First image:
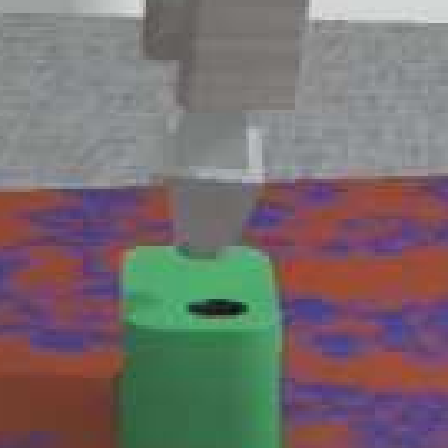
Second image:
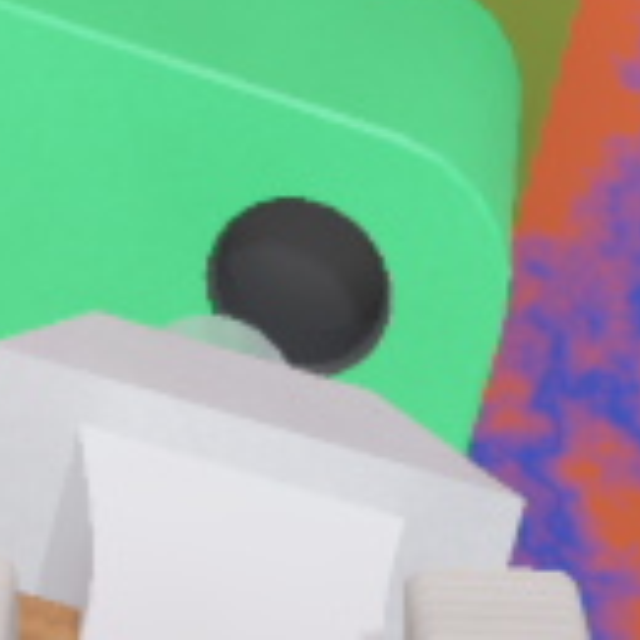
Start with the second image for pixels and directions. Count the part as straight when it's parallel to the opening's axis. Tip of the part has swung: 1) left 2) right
1
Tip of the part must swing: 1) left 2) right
2
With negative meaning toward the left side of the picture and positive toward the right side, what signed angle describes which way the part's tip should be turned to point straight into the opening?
+7.5°
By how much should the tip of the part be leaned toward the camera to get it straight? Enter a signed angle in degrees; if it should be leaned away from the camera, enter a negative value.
4.8°
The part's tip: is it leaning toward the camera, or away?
away
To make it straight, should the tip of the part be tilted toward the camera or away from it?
The tip should be tilted 4.8° toward the camera.
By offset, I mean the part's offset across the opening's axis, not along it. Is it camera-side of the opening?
No.
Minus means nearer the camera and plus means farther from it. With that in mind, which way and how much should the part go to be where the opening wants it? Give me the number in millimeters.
-3.3 mm
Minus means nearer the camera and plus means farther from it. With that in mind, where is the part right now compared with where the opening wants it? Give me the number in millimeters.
+3.3 mm
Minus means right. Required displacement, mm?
-4.3 mm
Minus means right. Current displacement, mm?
4.3 mm
